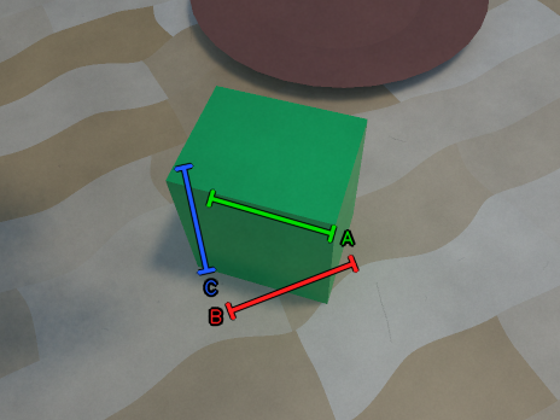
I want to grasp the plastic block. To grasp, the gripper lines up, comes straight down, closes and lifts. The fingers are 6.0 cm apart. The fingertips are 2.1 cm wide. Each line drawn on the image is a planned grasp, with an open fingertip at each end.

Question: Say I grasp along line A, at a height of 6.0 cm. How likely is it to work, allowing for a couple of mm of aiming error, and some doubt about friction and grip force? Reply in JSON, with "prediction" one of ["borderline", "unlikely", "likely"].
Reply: {"prediction": "unlikely"}
